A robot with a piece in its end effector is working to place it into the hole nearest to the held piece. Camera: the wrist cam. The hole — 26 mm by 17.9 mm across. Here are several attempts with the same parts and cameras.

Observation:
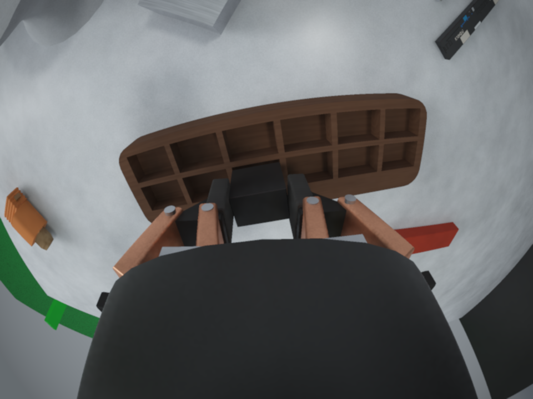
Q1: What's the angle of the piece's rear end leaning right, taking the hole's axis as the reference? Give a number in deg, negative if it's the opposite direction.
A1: 0.0
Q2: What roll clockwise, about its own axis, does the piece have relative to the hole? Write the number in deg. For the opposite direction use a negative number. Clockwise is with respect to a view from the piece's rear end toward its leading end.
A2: 0.0
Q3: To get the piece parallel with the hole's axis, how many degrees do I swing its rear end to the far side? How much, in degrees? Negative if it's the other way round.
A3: -0.1
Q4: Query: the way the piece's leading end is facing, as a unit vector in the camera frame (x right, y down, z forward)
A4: [-0.05, -0.57, 0.82]

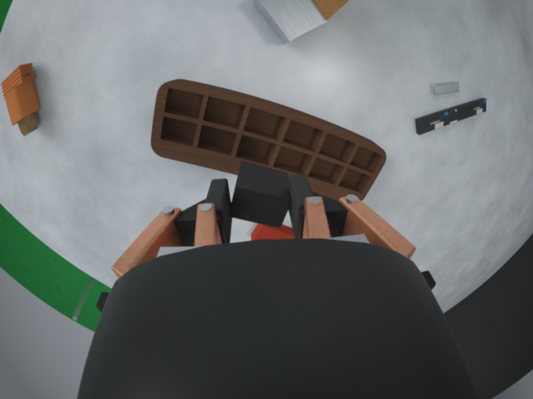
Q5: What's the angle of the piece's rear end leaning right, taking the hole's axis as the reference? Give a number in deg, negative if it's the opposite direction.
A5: -3.0
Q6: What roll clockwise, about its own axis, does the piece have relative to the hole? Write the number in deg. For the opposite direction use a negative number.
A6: -2.2
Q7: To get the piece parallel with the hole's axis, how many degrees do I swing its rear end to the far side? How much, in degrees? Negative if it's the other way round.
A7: +0.9
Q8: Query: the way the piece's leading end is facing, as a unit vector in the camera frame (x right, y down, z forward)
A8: [0.00, -0.56, 0.83]

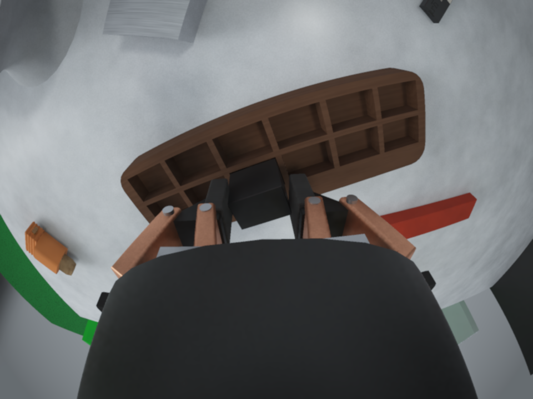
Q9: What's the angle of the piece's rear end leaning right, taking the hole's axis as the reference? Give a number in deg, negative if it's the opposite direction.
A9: +0.3
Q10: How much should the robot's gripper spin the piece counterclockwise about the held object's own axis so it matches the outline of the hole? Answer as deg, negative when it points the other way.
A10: 0.0
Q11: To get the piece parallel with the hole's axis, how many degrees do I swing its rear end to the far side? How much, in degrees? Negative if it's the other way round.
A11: -0.1
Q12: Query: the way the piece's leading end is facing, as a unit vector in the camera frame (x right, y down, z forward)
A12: [-0.07, -0.60, 0.80]

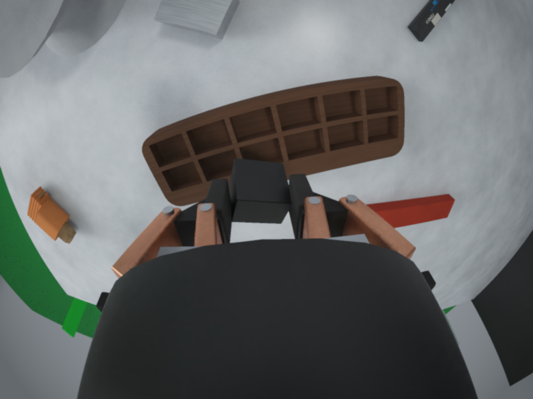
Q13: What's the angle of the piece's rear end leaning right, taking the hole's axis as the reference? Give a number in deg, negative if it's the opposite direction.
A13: +3.1
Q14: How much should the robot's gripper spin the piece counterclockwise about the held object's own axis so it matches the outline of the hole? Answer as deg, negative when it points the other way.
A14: +27.3
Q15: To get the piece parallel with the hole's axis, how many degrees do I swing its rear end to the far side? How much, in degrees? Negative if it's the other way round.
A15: -17.3
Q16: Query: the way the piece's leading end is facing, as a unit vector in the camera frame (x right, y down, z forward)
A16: [-0.12, -0.79, 0.61]

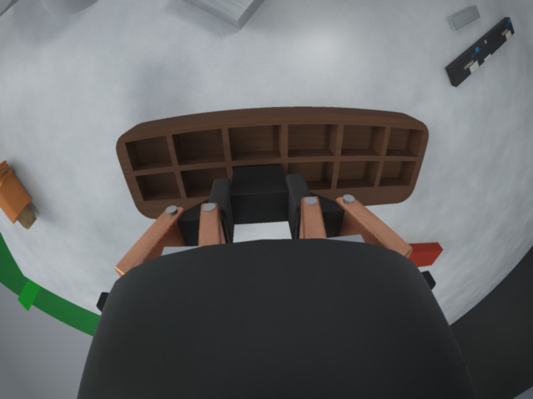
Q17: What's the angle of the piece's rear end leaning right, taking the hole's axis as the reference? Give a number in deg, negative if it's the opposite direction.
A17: 0.0
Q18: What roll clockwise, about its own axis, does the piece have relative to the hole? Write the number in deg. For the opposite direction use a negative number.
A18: 0.0
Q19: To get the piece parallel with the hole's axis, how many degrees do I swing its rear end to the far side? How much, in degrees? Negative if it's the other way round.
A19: +0.1
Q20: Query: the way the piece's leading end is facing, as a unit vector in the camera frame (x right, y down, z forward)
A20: [-0.05, -0.57, 0.82]

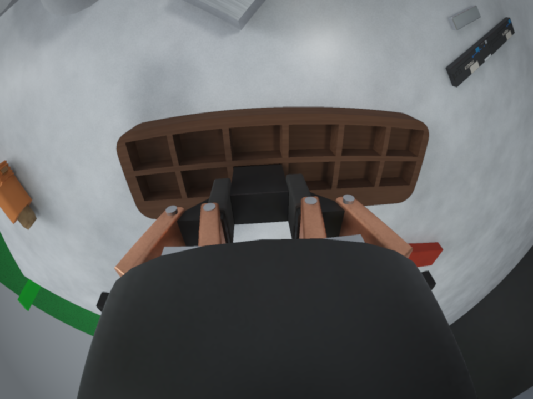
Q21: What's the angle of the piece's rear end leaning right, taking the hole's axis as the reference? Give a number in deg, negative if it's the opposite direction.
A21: 0.0
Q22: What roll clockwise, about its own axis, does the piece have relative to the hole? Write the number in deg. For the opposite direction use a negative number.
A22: 0.0
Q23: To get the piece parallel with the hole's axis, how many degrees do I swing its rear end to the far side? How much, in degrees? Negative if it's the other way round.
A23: 0.0
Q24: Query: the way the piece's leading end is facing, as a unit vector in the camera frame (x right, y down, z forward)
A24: [-0.05, -0.57, 0.82]

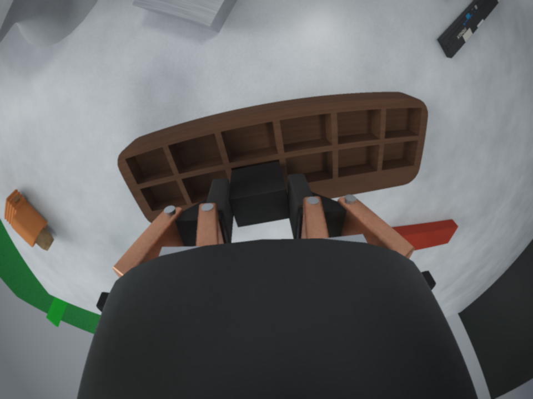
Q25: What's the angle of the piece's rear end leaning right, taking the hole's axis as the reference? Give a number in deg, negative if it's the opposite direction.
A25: +0.5
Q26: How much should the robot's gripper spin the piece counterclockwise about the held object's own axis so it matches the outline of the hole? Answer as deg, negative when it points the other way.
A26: 0.0
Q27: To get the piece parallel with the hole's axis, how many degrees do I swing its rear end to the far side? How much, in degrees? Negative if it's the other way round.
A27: +0.5
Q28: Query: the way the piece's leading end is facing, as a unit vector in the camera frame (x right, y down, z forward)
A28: [-0.07, -0.59, 0.80]
